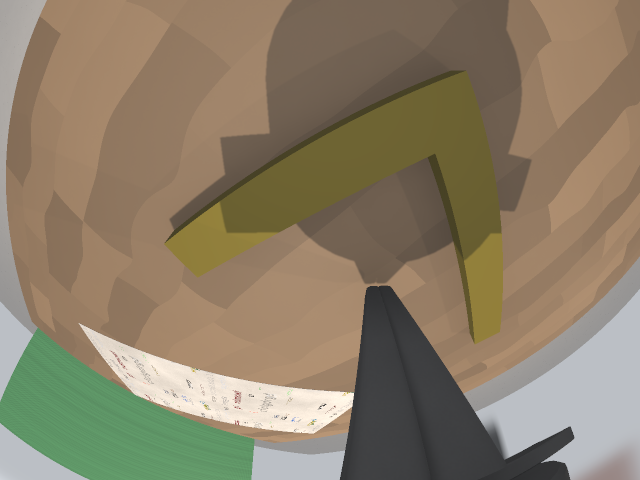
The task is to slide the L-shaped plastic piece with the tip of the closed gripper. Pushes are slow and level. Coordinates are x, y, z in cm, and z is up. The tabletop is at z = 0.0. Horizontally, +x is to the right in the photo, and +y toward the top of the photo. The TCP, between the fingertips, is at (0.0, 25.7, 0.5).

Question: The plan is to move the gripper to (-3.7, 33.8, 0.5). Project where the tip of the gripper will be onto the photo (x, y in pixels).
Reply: (288, 101)

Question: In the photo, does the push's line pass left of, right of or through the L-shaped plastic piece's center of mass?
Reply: Left of it

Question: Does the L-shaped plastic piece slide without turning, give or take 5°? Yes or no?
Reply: No

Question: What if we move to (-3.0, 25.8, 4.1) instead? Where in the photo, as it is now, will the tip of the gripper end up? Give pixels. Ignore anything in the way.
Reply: (315, 359)

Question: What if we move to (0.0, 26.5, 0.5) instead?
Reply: (379, 278)

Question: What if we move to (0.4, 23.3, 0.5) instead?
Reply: (377, 321)
